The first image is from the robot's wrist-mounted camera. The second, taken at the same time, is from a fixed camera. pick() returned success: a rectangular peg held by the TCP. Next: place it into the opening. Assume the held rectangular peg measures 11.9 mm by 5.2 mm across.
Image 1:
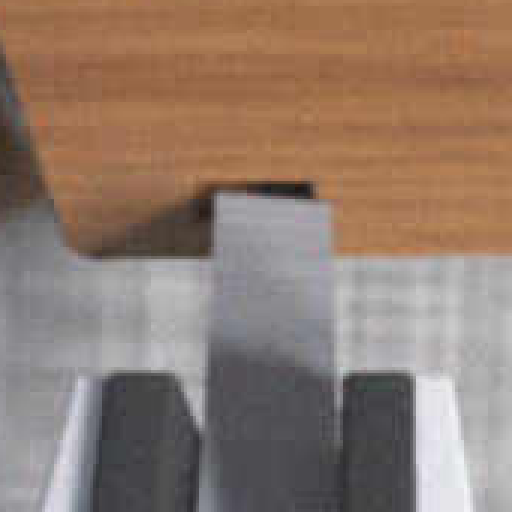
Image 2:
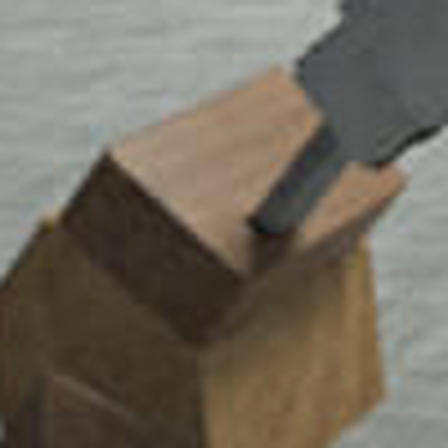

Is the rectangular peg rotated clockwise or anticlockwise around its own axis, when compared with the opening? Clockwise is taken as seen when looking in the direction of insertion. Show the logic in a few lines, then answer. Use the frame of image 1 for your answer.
Across its tip, its midline runs from (220, 208) to (323, 216)
Matched to the opening, that would run from (220, 214) to (323, 210)
So it's rolled about 10° clockwise
Answer: Clockwise
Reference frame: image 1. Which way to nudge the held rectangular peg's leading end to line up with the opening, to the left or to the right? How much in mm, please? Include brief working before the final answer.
Tip at (272, 212), opening at (252, 205)
Gap along the axis ≈ 0.4 mm
Pushed straight in, it lands at (272, 209)
Its miss has a component of 19.7 px to the right
Scale that way ≈ 9.51 px/mm
Offset = 19.7 / 9.51 = 2.1 mm
Answer: 2.1 mm left
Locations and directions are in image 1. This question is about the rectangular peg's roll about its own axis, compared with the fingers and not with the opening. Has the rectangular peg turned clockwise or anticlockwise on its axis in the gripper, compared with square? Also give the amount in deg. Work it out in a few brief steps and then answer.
Across its tip, its midline runs from (220, 208) to (323, 216)
Square in the fingers, that would run from (220, 214) to (323, 210)
So it's rolled about 10° clockwise
Answer: 10° clockwise
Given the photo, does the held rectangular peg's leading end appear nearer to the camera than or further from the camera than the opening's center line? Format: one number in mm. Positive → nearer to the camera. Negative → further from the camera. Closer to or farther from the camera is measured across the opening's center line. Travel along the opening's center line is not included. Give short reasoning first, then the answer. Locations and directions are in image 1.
Image 1: tip at (272, 212), opening at (252, 205)
Image 2: tip at (278, 218), opening at (269, 220)
Let g be the gap along the axis, d the offset away from image 1's camera, and s the offset to the right in image 1
s ≈ 2.1 mm
In image 1 it looks 0.5 mm out along the axis: 0.69 g + 0.72 d - 0.01 s = 0.5
In image 2 it looks 1.3 mm out along the axis: 0.87 g - 0.17 d + 0.47 s = 1.3
Solving: g = 0.4 mm, d = 0.3 mm
Answer: -0.3
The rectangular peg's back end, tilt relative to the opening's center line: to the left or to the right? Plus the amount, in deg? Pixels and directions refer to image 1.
2° right
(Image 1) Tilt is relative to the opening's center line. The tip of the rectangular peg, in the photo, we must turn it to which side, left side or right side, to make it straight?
right
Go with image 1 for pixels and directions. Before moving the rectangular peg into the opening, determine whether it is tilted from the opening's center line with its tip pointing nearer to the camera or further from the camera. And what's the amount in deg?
1° further
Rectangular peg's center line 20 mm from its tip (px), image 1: (270, 358)
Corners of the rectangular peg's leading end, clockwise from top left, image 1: (221, 193), (325, 202), (320, 230), (219, 222)
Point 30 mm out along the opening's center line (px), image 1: (231, 438)
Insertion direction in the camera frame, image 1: [-0.01, -0.80, 0.60]
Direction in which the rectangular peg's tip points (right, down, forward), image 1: [-0.06, -0.79, 0.61]
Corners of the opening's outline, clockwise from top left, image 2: (244, 219), (273, 202), (294, 221), (265, 239)
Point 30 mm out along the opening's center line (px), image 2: (355, 107)
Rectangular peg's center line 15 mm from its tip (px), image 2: (321, 161)
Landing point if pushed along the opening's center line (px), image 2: (277, 220)
